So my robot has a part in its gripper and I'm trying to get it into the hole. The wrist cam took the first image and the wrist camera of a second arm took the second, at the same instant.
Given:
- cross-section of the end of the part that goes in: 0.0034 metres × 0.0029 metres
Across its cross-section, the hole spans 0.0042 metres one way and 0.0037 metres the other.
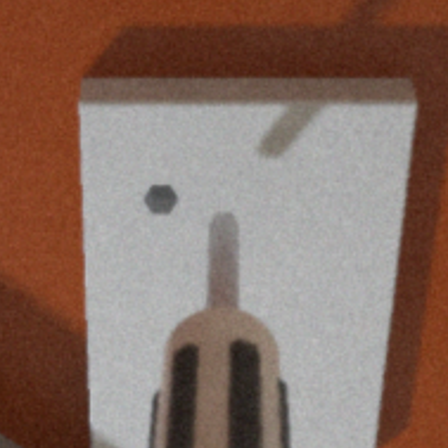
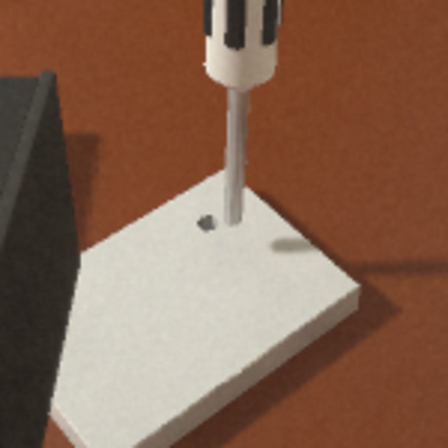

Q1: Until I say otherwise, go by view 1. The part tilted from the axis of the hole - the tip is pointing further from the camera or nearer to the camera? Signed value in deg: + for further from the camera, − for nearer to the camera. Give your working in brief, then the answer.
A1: Tip at [224, 224]
30 mm back along its center line: [221, 345]
If it were straight, that would be at [234, 371]
The difference has a component of 26.0 px nearer to the camera
At about 8.84 px/mm, that's 26.0 / 8.84 = 2.9 mm
Its tail end leans asin(2.9 / 30) = 6° that way, so its tip points further from the camera
Answer: +6

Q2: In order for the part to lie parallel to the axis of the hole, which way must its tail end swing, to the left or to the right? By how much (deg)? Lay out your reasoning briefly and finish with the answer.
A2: Tip at [224, 224]
30 mm back along its center line: [221, 345]
If it were straight, that would be at [234, 371]
The difference has a component of 12.4 px to the left
At about 10.33 px/mm, that's 12.4 / 10.33 = 1.2 mm
Its tail end leans asin(1.2 / 30) = 2° that way, so its tip points to the right
Answer: Right, 2°

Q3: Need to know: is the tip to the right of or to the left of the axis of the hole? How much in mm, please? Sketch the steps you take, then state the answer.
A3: Tip at [224, 224], hole at [161, 199]
Gap along the axis ≈ 6.5 mm
Pushed straight in, it lands at [222, 197]
Its miss has a component of 61.1 px to the right
Scale that way ≈ 8.67 px/mm
Offset = 61.1 / 8.67 = 7.0 mm
Answer: Right, 7.0 mm
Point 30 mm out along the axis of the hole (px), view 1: [162, 338]
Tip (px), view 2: [232, 221]
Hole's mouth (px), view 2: [207, 223]
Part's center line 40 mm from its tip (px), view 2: [242, 30]
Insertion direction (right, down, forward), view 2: [-0.01, 0.75, 0.67]
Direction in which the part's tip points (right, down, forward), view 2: [-0.06, 0.81, 0.59]
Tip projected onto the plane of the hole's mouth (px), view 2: [233, 245]

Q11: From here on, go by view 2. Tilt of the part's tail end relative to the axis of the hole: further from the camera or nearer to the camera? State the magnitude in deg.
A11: Further, 5°

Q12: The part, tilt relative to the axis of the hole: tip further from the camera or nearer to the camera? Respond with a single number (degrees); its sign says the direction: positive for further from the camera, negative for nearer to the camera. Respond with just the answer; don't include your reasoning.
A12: -5
